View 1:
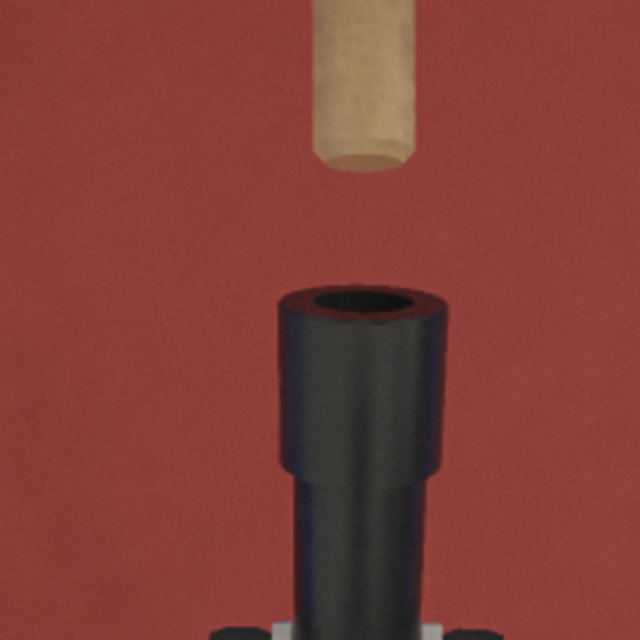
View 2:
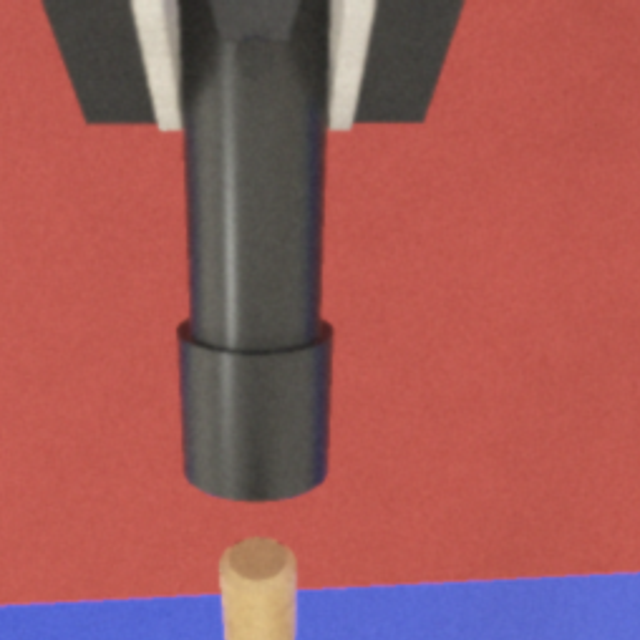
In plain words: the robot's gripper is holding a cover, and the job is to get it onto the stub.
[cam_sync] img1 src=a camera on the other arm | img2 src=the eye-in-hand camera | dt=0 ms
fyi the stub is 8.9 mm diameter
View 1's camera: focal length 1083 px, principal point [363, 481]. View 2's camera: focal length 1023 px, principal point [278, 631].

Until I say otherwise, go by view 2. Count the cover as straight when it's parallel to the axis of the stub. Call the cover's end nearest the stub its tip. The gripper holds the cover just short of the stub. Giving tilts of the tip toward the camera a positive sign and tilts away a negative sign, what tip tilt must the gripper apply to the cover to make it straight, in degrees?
-18°

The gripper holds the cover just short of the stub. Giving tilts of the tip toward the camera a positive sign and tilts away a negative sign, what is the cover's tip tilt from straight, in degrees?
+18°

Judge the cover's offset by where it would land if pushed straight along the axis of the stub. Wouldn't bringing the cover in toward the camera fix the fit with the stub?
Yes

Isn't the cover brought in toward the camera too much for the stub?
No
